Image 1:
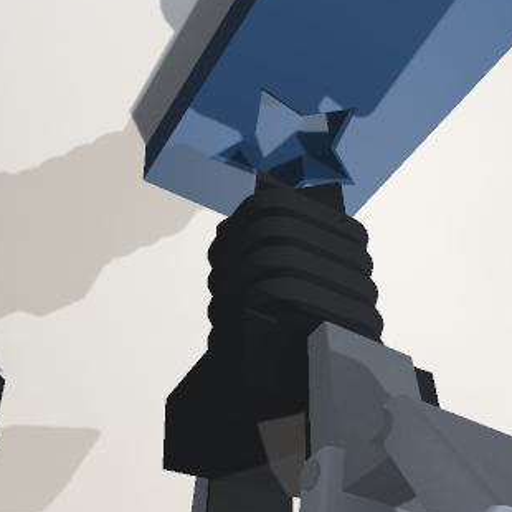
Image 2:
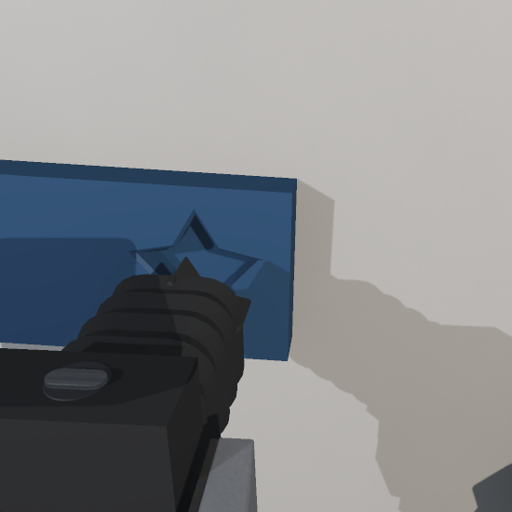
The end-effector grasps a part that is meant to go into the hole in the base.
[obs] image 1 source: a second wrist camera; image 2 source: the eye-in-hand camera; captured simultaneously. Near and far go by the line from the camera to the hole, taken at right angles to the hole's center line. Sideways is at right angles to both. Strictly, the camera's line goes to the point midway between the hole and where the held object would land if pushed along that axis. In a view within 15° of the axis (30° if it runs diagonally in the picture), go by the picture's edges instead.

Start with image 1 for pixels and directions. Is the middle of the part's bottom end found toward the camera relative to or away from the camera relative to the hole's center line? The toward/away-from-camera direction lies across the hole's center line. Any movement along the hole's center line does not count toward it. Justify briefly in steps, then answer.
Image 1: tip at (285, 216), hole at (290, 152)
Image 2: tip at (191, 313), hole at (196, 275)
Let g be the gap along the axis, d the offset away from image 1's camera, and s the offset to the right in image 1
s ≈ -2.7 mm
In image 1 it looks 14.2 mm out along the axis: 0.62 g + 0.78 d + 0.01 s = 14.2
In image 2 it looks 8.7 mm out along the axis: 0.51 g - 0.78 d - 0.35 s = 8.7
Solving: g = 19.5 mm, d = 2.8 mm
Answer: Away
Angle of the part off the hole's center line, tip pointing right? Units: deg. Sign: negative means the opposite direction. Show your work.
Tip at (285, 216)
50 mm back along its center line: (300, 395)
If it were straight, that would be at (300, 395)
The difference has a component of 0.0 px left
At about 5.21 px/mm, that's 0.0 / 5.21 = 0.0 mm
Its back end leans asin(0.0 / 50) = 0° that way
Answer: 0
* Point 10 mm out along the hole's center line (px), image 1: (293, 179)
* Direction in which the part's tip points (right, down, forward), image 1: [-0.09, -0.80, 0.60]
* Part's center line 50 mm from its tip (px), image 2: (109, 467)
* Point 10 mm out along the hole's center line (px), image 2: (186, 292)
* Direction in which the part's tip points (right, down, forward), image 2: [0.03, -0.39, 0.92]
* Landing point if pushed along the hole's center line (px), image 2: (210, 277)
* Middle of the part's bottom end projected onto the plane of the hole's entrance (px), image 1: (280, 162)
